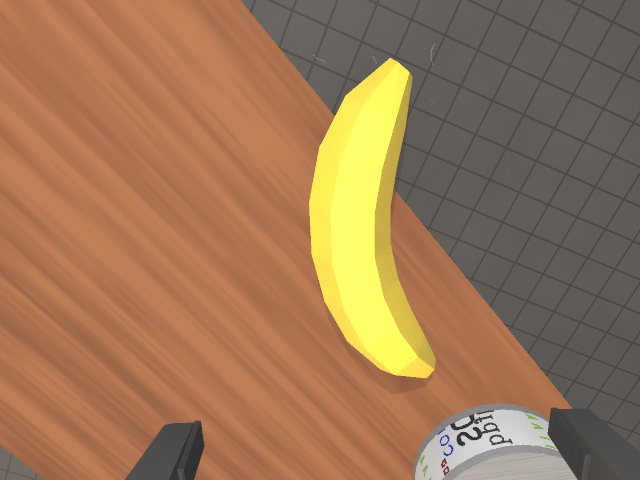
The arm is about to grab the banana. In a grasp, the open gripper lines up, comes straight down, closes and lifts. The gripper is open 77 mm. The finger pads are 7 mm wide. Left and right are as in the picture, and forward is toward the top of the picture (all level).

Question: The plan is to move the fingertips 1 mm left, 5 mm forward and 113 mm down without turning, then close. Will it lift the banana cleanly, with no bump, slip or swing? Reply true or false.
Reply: true

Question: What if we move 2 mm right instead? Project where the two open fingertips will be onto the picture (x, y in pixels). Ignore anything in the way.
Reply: (210, 432) and (555, 420)

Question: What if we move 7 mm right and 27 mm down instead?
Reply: (250, 365) and (528, 354)

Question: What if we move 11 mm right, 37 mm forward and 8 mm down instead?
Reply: (249, 265) and (608, 251)

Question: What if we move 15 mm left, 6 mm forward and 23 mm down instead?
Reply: (163, 353) and (453, 342)

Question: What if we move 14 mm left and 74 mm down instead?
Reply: (211, 294) and (418, 286)
